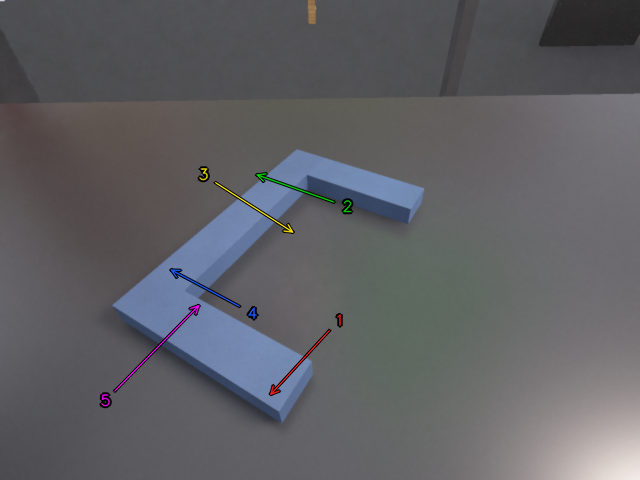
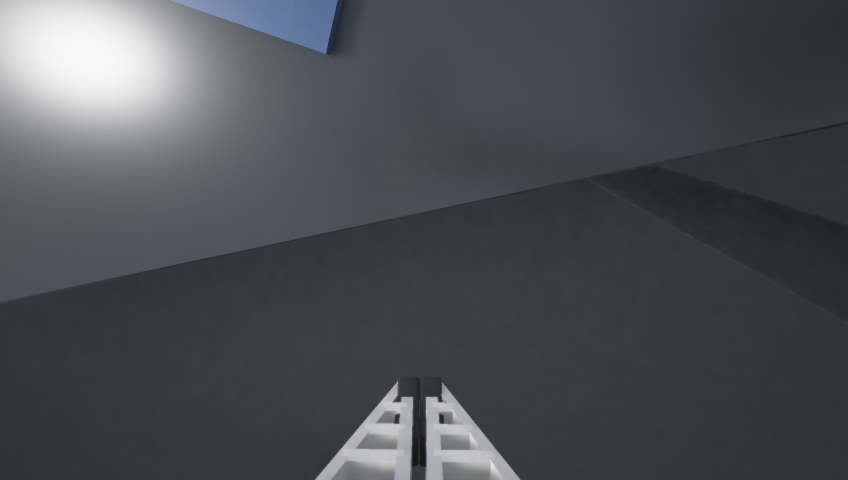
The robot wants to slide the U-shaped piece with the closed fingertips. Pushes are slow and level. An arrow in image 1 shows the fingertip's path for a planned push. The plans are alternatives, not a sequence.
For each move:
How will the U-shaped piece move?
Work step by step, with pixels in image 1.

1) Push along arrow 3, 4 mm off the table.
Center of mass: (272, 237)
Path: (215, 182) to (292, 231)
Looking along the push, its line passes 11 mm left of the center of mass.
Pushing on the left turns it clockwise.
Answer: It slides, and turns clockwise by about 15° (seen from above).

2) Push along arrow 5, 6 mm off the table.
Center of mass: (272, 237)
Path: (114, 390) to (198, 305)
Looking along the push, its line passes 2 mm left of the center of mass.
That leaves almost no lever to turn it.
Answer: It slides along with almost no turn.
